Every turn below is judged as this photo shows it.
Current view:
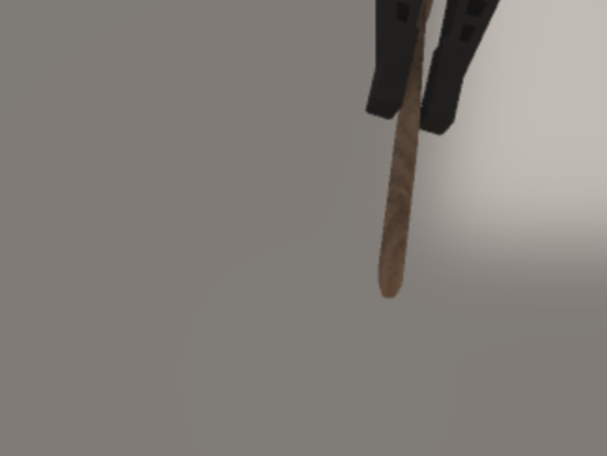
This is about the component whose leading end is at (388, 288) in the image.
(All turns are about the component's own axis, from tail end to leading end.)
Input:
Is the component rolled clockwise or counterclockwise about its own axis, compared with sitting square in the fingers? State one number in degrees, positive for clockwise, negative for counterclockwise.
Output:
-18
